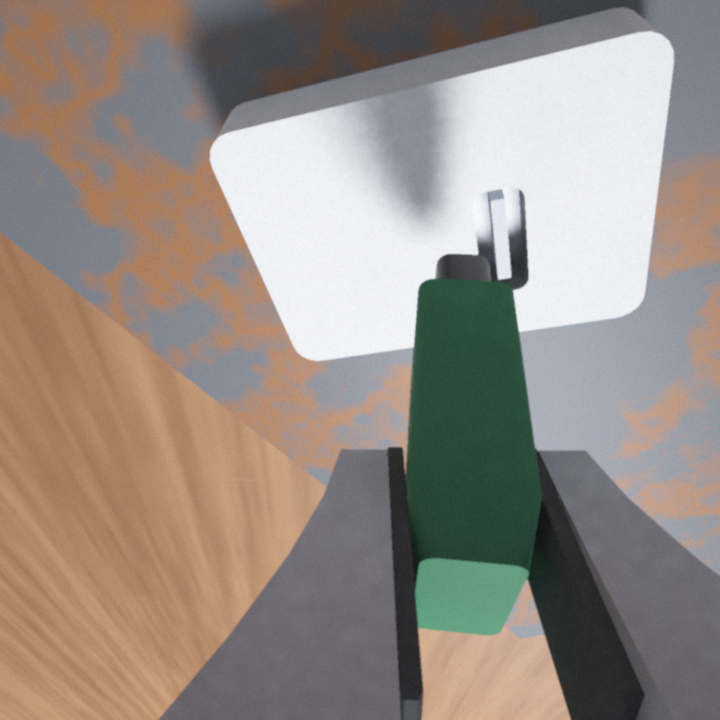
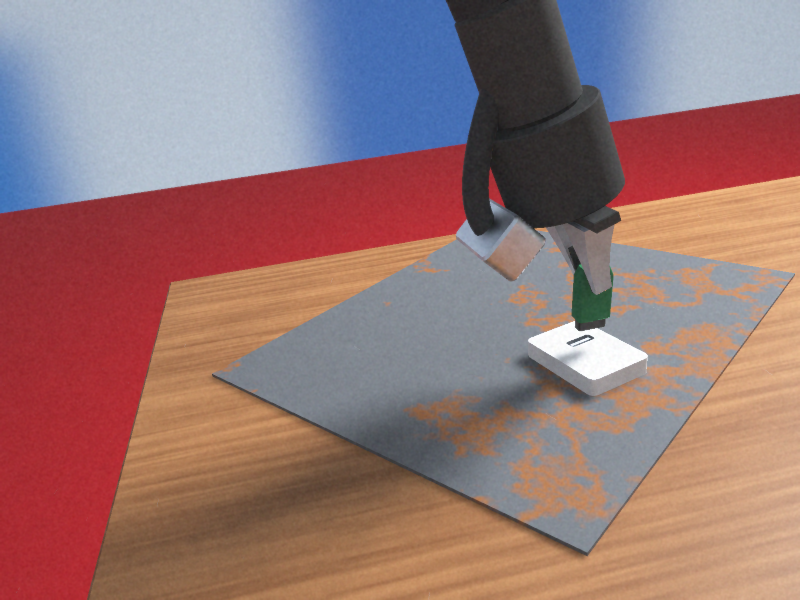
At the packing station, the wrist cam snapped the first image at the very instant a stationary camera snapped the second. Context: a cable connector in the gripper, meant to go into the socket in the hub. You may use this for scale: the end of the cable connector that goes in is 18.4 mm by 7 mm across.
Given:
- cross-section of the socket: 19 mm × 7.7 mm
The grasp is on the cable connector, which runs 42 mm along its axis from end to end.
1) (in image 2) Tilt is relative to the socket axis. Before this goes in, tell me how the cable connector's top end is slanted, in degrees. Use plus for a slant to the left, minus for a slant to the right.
-2°
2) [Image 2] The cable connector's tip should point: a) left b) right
b
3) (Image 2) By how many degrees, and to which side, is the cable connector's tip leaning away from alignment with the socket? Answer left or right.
2 degrees, left
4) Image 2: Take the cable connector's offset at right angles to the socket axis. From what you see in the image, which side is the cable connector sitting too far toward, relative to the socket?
The right
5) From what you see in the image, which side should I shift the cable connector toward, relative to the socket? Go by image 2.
The left
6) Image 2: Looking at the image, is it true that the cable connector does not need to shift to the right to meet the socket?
Yes
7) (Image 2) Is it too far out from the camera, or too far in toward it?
Too far in toward the camera, 5.9 mm.
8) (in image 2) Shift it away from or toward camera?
Away
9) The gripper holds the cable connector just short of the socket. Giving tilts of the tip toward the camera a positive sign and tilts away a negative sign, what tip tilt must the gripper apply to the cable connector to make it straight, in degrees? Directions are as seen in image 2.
+2°
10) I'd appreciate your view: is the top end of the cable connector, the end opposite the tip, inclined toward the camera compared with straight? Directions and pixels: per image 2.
Yes
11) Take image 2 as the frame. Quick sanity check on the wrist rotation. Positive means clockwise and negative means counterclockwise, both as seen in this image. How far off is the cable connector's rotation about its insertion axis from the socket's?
14°
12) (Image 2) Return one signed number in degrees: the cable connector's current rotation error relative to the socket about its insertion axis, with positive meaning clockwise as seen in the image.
14
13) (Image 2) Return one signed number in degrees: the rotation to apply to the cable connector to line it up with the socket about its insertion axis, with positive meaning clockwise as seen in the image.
-14
